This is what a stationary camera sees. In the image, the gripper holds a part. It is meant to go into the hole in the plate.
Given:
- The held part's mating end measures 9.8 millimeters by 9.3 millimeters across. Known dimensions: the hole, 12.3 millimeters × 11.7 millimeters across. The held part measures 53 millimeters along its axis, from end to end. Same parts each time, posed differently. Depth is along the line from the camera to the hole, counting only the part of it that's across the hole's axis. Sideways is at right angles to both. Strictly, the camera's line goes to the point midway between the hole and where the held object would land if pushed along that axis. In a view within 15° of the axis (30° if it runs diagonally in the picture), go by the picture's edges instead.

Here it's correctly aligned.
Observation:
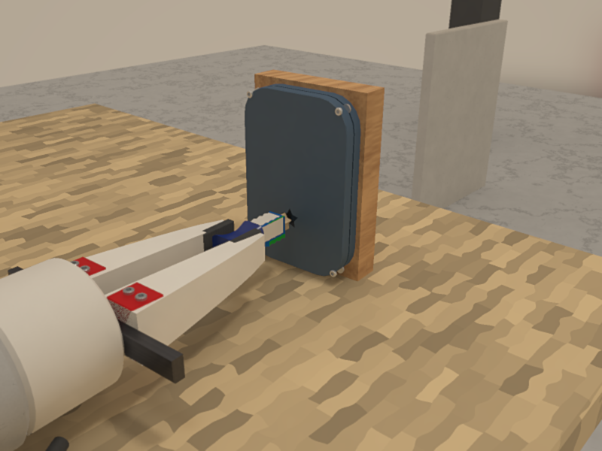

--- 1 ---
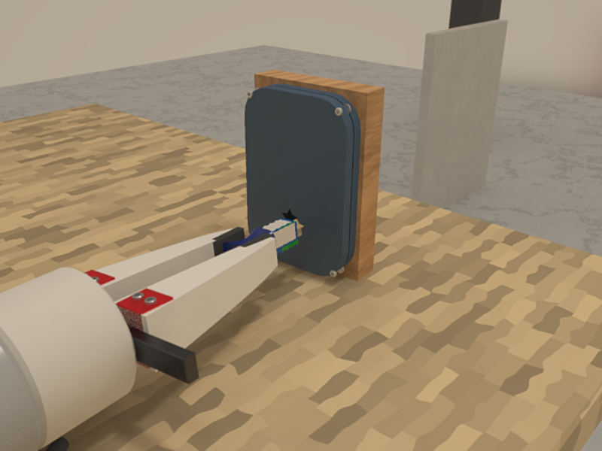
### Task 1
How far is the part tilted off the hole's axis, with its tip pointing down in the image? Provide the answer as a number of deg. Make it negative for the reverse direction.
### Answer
1
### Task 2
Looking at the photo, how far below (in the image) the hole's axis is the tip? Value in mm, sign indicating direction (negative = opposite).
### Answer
7
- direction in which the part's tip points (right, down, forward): [0.62, -0.32, 0.71]

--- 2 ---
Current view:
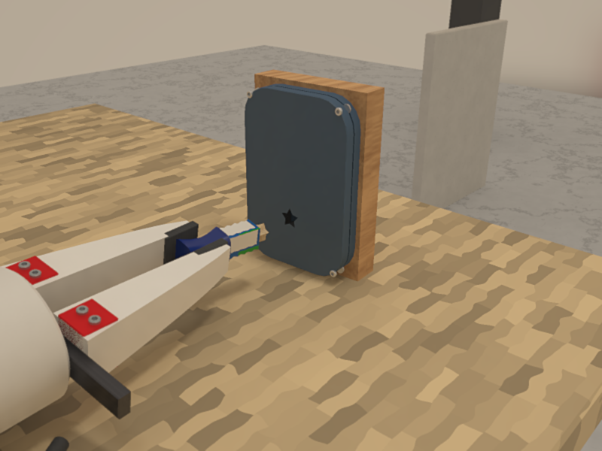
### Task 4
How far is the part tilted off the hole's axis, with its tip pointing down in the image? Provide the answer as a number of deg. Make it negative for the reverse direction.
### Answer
7
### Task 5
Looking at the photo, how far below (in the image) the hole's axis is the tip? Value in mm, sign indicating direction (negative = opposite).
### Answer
0
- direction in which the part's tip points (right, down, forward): [0.75, -0.26, 0.61]

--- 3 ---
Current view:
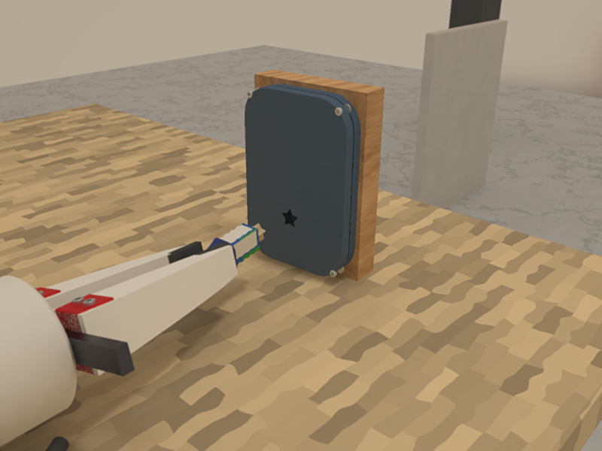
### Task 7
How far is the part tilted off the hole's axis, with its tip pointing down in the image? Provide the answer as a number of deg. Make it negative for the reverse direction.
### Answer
-6
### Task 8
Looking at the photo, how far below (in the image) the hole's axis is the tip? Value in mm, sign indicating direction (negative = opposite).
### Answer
-1
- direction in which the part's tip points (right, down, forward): [0.60, -0.44, 0.67]

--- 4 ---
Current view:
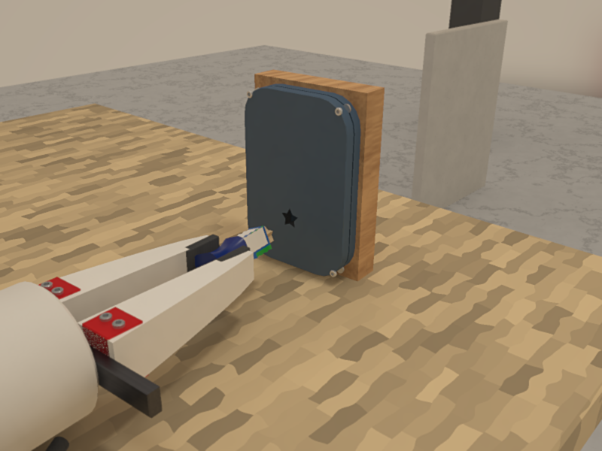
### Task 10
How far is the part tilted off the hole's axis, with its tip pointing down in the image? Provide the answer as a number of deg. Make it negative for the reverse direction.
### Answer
-3
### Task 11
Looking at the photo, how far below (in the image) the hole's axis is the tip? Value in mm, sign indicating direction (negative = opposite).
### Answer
2
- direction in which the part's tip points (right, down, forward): [0.52, -0.33, 0.78]

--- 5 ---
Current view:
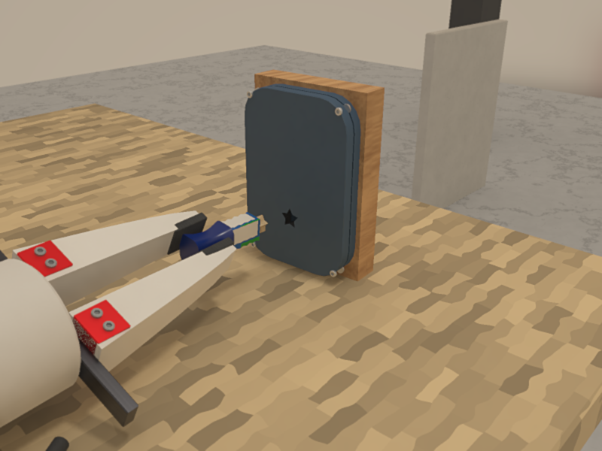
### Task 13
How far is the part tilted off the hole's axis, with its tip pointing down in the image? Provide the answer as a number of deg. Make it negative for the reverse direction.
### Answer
3
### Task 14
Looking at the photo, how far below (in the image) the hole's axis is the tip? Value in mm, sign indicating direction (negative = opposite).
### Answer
-5
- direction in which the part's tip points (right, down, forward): [0.69, -0.30, 0.66]
